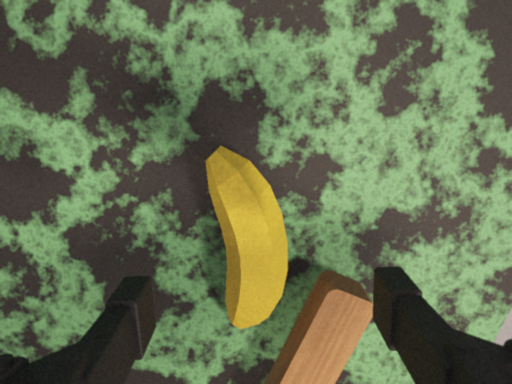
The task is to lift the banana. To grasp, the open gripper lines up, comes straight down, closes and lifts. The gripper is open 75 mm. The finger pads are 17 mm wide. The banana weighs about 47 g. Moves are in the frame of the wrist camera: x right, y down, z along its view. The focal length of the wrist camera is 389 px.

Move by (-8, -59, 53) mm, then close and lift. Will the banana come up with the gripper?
No
